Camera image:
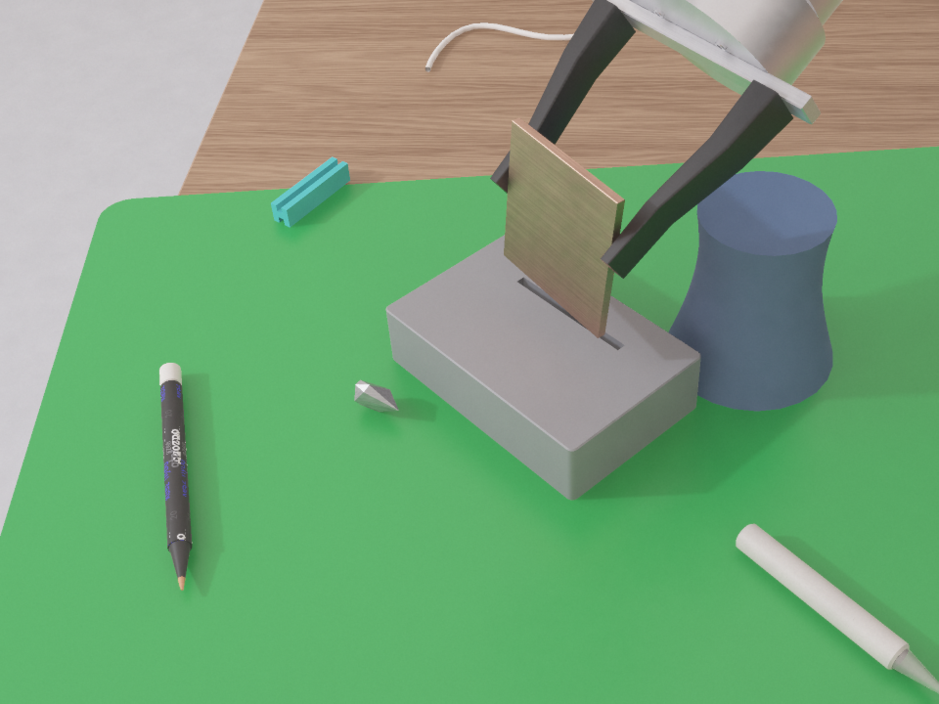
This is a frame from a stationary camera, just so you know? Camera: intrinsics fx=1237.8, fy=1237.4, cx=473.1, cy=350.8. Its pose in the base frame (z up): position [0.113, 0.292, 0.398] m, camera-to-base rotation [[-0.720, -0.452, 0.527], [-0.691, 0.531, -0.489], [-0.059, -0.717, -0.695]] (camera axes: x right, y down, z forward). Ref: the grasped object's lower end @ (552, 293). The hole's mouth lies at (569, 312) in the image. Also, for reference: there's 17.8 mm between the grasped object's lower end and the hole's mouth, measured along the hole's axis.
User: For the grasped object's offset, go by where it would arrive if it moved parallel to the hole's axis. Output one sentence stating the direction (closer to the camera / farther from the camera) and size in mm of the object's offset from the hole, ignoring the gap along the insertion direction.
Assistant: The object is 7.7 mm closer to the camera.
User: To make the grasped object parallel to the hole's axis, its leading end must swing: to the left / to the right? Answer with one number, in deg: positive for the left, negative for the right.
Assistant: -5
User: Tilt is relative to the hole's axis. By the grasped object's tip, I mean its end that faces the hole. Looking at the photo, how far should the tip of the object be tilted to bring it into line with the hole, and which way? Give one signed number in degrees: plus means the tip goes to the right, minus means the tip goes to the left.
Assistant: 5°
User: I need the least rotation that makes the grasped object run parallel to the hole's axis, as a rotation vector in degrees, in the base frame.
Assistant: [-2, 5, 0]
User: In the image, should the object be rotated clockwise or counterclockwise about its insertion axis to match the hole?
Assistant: counterclockwise
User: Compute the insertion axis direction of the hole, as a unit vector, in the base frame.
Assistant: [0.00, 0.00, -1.00]
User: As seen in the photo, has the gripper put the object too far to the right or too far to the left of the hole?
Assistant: It has put it too far to the left.
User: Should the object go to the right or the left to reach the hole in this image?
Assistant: The right
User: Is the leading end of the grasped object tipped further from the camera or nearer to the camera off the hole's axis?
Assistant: Further
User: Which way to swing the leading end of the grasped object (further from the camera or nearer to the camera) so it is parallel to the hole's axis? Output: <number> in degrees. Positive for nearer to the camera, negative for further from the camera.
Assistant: 2
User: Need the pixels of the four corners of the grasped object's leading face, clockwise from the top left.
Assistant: (503, 255), (510, 252), (604, 334), (597, 338)
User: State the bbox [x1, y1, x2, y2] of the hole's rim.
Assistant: [516, 277, 624, 350]
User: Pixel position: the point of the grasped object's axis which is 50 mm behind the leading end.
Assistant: (562, 202)
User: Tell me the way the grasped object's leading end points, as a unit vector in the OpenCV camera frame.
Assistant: [-0.03, 0.69, 0.72]
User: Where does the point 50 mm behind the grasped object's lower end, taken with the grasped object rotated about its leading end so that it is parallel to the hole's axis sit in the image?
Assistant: (550, 199)
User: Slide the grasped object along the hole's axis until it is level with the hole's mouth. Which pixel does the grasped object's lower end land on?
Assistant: (553, 324)
